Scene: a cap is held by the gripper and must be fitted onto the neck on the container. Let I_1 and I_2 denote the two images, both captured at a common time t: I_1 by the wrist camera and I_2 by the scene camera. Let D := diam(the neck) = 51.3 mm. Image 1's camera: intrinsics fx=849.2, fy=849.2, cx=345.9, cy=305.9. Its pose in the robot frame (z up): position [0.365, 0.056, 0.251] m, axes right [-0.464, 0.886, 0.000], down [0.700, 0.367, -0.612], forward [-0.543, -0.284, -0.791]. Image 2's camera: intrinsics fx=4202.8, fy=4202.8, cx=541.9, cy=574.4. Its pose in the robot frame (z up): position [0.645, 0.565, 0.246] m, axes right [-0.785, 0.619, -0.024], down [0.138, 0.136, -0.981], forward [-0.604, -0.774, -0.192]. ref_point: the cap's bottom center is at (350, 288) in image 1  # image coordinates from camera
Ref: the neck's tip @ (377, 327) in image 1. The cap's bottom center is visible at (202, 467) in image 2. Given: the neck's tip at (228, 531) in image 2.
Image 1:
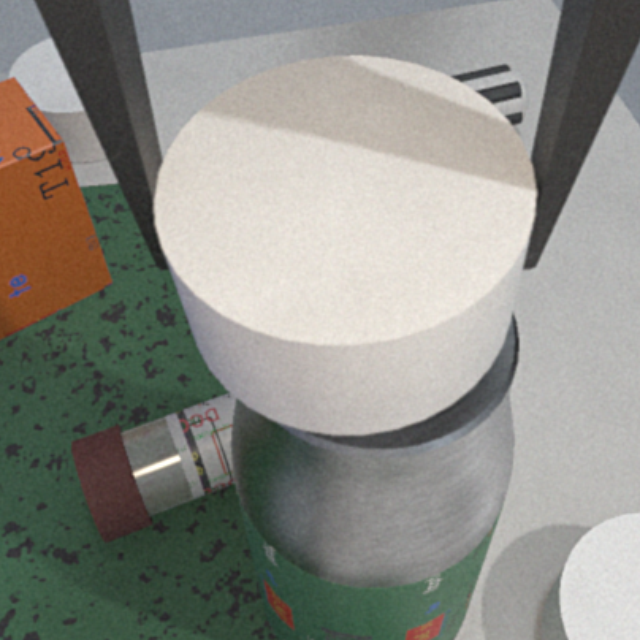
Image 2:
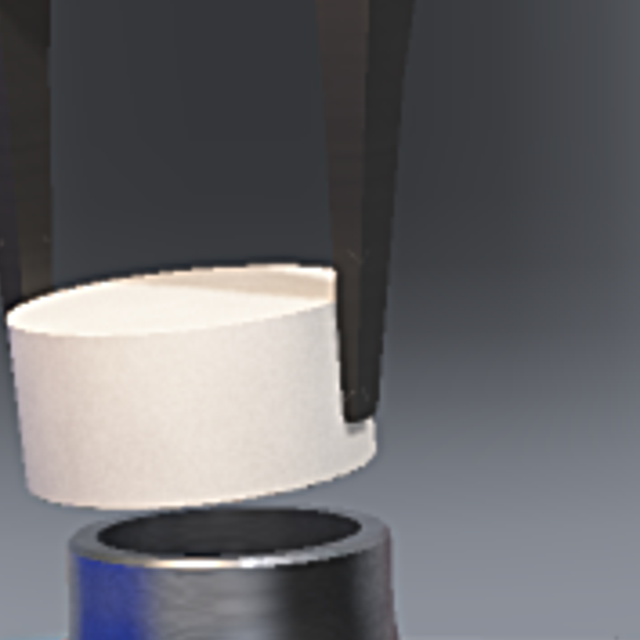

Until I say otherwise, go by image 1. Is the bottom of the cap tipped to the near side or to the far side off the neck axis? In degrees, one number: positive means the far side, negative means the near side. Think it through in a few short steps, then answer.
If it were straight, the cap would be seen about 39° from end-on
It's seen about 35° from end-on
Its top leans 39 - 35 = 4° to the near side, so its bottom points to the far side
Answer: +4
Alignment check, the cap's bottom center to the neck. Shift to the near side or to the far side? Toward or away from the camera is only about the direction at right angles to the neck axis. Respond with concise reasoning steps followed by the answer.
Image 1: bottom at (350, 288), neck at (377, 327)
Image 2: bottom at (202, 467), neck at (228, 531)
Let g be the gap along the axis, d the offset away from image 1's camera, and s the offset to the right in image 1
s ≈ -5.0 mm
In image 1 it looks 6.5 mm out along the axis: 0.59 g + 0.8 d + 0.02 s = 6.5
In image 2 it looks 10.2 mm out along the axis: 0.98 g + 0.15 d - 0.09 s = 10.2
Solving: g = 9.8 mm, d = 1.0 mm
Answer: near side
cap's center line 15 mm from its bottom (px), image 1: (346, 234)
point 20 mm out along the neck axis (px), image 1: (381, 254)
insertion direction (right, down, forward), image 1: [0.00, 0.61, 0.79]
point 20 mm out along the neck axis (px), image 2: (223, 405)
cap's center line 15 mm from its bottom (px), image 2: (192, 375)
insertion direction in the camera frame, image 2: [0.02, 0.98, 0.19]
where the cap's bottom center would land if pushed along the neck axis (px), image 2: (204, 528)
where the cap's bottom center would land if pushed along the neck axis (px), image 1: (349, 322)
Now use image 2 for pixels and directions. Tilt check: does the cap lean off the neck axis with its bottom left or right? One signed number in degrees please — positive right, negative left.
+4
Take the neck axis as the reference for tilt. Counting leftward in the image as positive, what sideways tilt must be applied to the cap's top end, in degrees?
-4°
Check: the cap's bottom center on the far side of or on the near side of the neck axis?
far side
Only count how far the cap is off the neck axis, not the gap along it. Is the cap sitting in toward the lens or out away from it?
out
